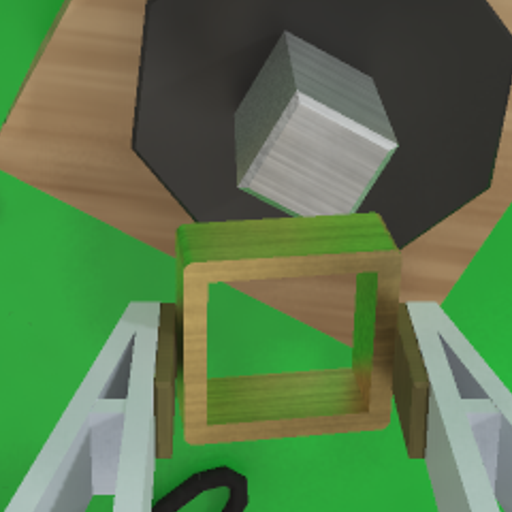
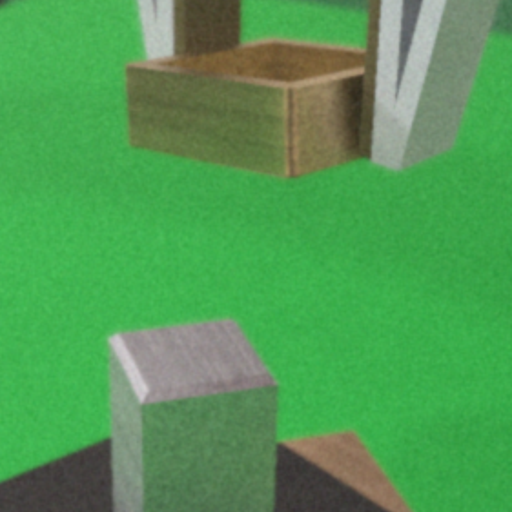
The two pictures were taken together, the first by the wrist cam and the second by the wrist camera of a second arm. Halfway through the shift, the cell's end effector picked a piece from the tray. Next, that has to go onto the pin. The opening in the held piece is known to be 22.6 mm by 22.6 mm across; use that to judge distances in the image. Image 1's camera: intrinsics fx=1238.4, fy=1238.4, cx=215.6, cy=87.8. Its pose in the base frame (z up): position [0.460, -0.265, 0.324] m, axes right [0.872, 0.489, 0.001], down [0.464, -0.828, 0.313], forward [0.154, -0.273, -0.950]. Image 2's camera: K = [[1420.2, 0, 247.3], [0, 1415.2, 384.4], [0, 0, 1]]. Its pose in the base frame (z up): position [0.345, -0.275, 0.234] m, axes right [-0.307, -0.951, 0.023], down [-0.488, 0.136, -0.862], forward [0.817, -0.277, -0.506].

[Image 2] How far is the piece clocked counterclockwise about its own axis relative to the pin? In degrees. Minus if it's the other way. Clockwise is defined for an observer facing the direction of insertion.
29.3
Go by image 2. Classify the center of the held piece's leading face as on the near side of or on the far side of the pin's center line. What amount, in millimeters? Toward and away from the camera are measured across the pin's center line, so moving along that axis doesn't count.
0.6 mm to the far side
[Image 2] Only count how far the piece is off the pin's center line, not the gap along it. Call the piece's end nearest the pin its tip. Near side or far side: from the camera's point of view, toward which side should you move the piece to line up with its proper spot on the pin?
Near side
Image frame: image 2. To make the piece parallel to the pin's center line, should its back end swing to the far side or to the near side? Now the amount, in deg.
8.5 degrees to the near side
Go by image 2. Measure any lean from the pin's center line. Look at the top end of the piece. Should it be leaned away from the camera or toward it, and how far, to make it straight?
Toward the camera, 8.5 degrees
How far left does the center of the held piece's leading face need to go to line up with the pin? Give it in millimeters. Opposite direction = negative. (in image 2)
11.6
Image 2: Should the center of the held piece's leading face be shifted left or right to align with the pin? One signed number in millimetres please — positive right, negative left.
-11.6
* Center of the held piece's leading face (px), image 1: [277, 306]
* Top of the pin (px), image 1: [318, 169]
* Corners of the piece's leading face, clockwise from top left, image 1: [175, 223], [382, 210], [371, 383], [176, 398]
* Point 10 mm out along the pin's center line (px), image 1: [323, 193]
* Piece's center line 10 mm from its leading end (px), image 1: [290, 347]
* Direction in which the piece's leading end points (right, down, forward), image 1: [-0.13, -0.39, 0.91]
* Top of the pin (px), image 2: [191, 352]
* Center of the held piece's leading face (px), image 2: [281, 142]
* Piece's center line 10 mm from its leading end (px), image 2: [281, 64]
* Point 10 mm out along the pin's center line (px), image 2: [191, 289]
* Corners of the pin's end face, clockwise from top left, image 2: [118, 333], [230, 318], [267, 373], [148, 390]
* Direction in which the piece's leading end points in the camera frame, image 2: [0.02, 0.93, 0.37]
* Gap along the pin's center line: 31.2 mm
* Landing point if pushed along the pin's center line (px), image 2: [273, 352]
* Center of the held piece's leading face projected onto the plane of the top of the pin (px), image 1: [268, 216]
